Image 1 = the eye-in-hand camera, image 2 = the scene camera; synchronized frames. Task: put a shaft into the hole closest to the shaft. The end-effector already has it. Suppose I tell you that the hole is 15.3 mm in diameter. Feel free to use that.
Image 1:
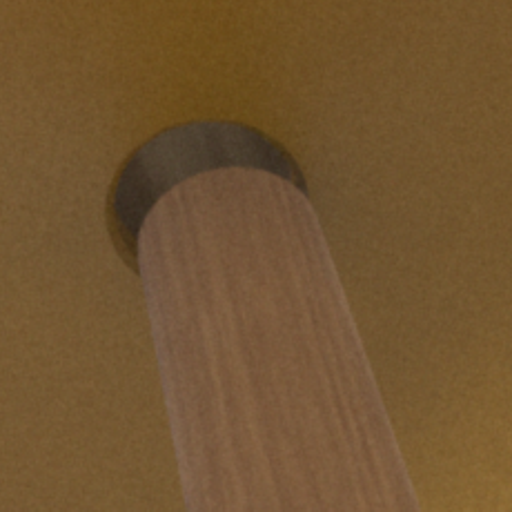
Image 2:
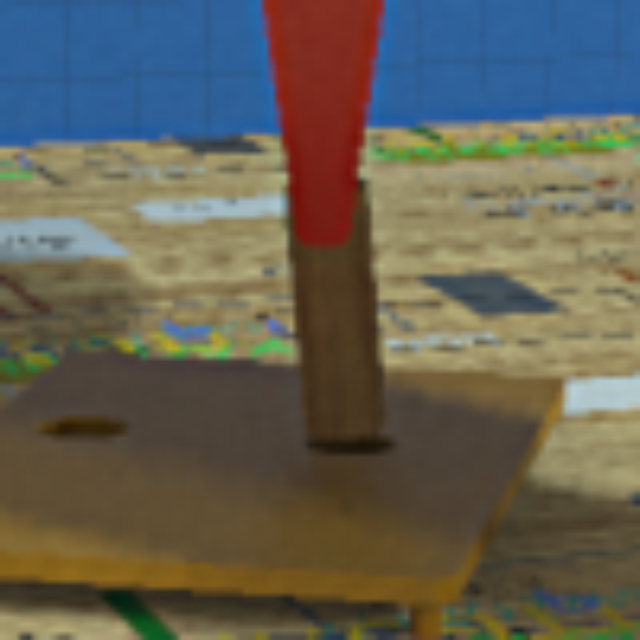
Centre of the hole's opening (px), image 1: (207, 209)
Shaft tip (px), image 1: (228, 243)
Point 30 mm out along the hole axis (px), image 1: (256, 445)
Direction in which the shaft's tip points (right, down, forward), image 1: [-0.05, -0.42, 0.91]
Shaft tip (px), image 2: (345, 425)
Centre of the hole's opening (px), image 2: (351, 443)
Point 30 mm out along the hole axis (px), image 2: (353, 276)
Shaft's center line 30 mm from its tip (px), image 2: (331, 261)
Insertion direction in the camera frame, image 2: [-0.02, 0.97, 0.24]
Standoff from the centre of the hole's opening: 3.5 mm
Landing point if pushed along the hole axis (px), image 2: (345, 445)
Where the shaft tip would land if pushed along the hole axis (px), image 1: (223, 221)
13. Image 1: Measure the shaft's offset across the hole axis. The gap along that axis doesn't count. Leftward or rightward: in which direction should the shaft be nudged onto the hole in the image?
Leftward
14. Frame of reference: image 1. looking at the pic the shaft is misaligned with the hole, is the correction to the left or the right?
to the left
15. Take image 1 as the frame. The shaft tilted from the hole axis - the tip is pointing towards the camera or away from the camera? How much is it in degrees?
Towards, 5 degrees
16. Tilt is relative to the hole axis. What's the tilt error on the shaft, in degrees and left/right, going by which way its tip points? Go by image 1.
2° left
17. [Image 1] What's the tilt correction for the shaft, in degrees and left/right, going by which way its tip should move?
2° right
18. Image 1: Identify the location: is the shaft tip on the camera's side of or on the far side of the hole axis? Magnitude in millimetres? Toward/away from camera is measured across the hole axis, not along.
Far side, 1.4 mm
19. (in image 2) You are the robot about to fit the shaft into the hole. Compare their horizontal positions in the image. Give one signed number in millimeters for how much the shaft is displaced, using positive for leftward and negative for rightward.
+1.1 mm
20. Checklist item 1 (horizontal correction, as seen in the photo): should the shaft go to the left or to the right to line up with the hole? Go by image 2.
Right
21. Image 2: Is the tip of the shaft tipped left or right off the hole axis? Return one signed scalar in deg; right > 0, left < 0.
5
